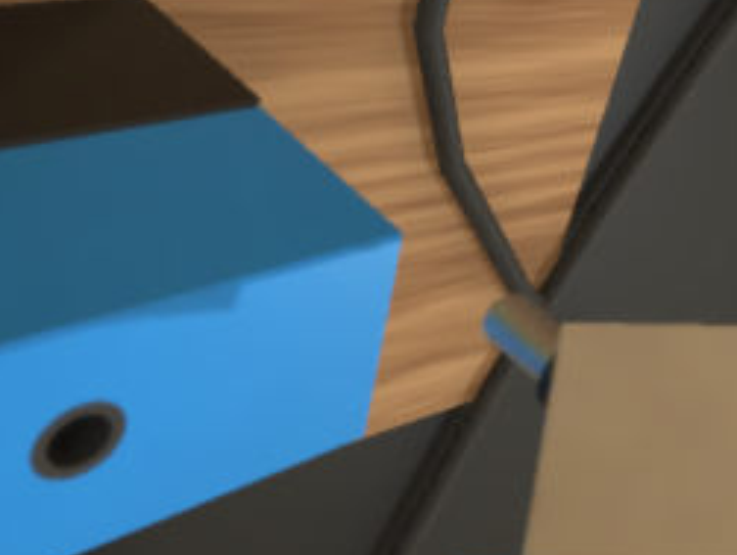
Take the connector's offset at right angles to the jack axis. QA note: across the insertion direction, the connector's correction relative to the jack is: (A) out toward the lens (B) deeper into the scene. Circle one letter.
A
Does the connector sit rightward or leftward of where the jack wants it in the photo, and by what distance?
Rightward, 35.1 mm
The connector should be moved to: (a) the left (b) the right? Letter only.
a
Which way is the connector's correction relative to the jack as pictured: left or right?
Left
